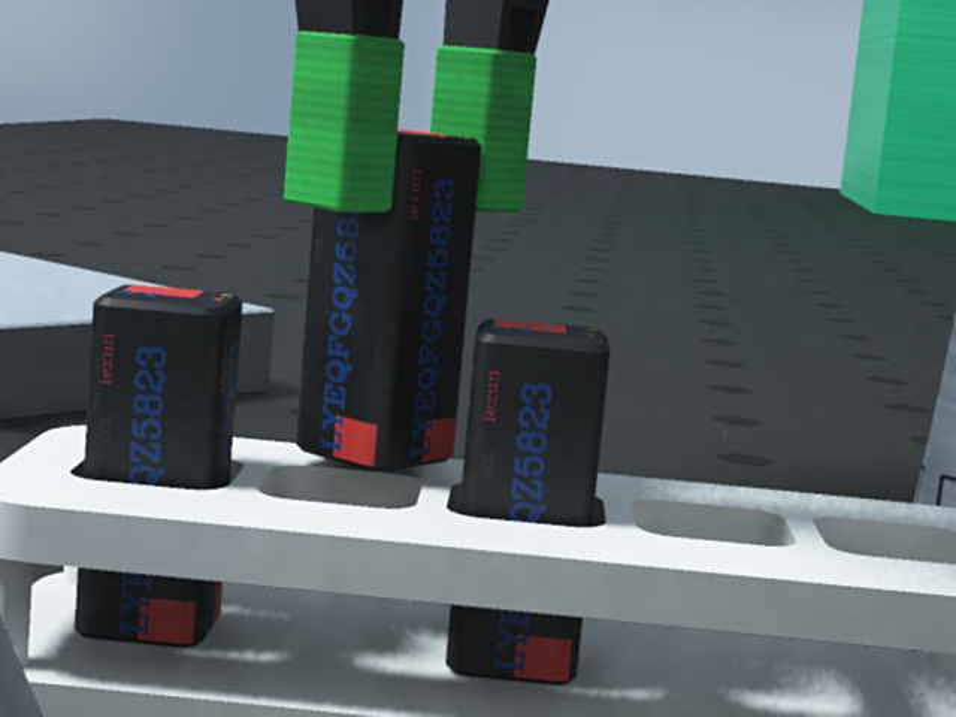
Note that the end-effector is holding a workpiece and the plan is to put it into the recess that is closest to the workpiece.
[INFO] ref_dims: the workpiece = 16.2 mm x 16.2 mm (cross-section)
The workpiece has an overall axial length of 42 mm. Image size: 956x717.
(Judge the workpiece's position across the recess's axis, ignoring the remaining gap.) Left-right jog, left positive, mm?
3.7 mm
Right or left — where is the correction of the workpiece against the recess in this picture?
Left
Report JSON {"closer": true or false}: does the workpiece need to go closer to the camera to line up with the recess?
{"closer": true}
